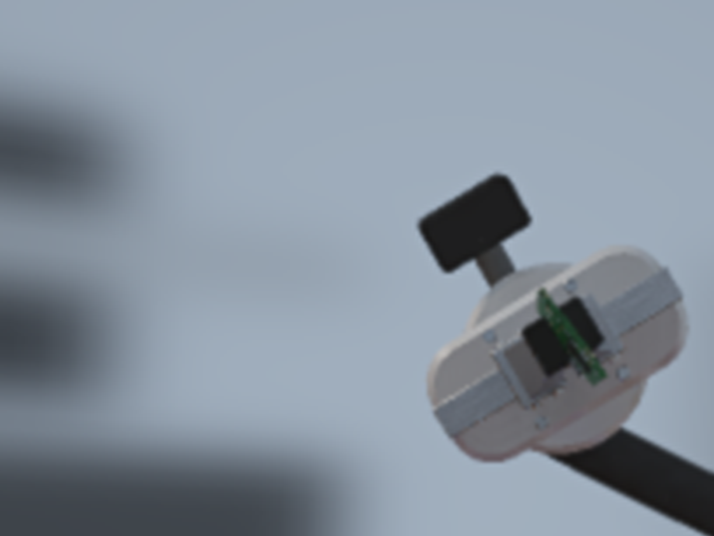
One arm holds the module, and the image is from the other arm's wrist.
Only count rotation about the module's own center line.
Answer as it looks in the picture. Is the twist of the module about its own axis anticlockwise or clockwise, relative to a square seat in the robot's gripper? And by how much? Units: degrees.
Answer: anticlockwise, 6 degrees

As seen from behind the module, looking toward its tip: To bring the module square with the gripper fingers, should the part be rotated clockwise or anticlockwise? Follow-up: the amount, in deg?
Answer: anticlockwise, 6 degrees

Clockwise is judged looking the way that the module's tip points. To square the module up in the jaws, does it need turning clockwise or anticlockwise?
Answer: anticlockwise
